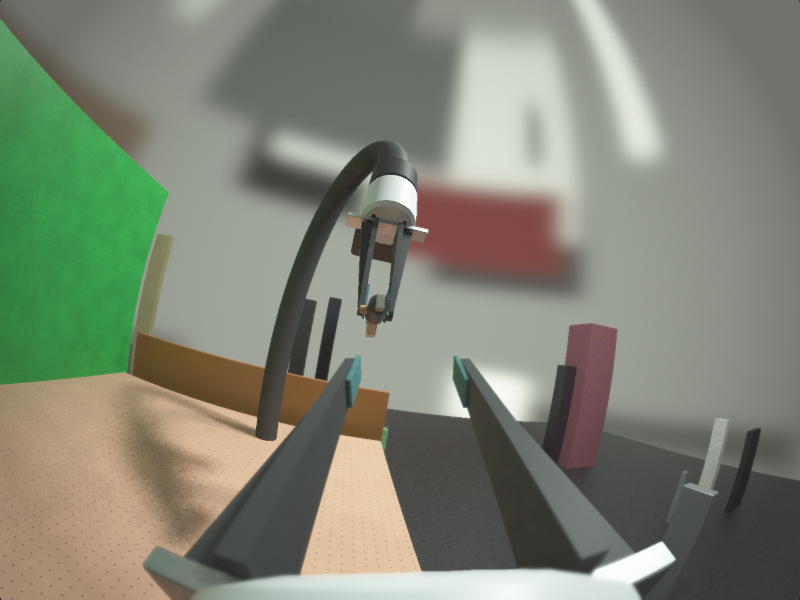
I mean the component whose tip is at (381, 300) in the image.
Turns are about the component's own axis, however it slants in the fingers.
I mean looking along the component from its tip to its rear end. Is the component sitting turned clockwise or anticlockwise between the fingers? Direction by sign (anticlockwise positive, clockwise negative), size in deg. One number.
+5
